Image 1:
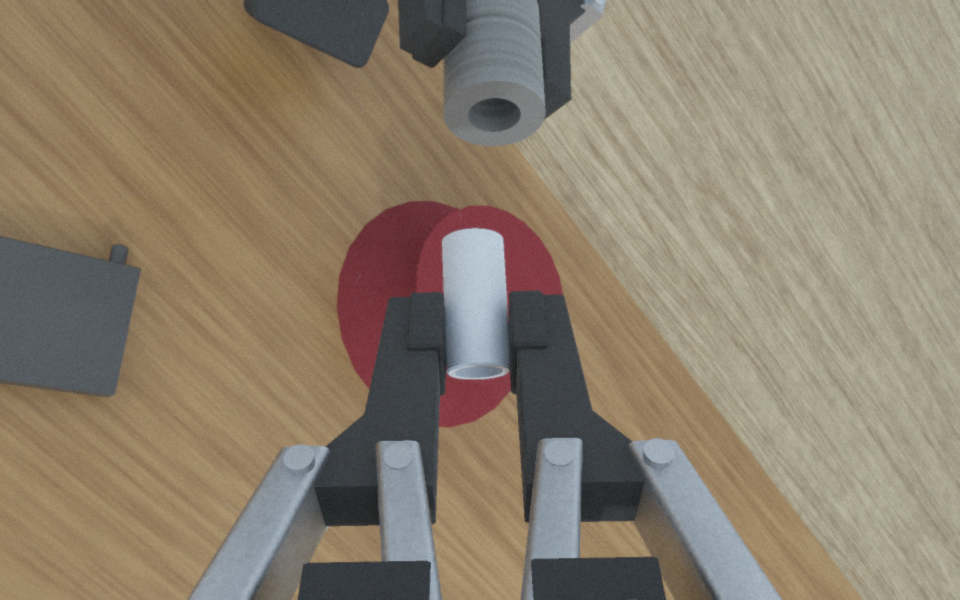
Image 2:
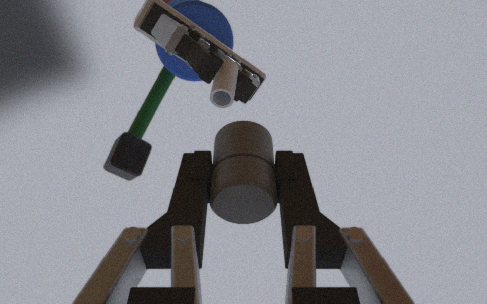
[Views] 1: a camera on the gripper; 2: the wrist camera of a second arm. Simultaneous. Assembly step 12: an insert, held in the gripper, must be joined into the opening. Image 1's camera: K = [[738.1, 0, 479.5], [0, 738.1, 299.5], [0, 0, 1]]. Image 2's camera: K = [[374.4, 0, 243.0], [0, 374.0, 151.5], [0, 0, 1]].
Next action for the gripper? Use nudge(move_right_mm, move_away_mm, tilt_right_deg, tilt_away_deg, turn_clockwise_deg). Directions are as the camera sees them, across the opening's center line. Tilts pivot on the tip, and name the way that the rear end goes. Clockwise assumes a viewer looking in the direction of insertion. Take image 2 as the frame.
nudge(10.7, -5.6, -4, 3, 0)
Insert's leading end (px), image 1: (472,241)
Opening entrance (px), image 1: (494,115)
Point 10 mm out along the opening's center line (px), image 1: (495,150)
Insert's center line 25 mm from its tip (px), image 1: (478,361)
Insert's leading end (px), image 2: (221,98)
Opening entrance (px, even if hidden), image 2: (243,143)
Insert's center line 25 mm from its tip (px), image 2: (227,70)
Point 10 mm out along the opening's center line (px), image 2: (243,128)
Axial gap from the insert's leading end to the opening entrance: 40 mm
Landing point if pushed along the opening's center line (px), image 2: (217,152)
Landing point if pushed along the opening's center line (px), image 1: (470,85)
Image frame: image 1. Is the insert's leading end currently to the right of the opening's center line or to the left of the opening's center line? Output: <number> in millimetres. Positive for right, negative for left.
-5
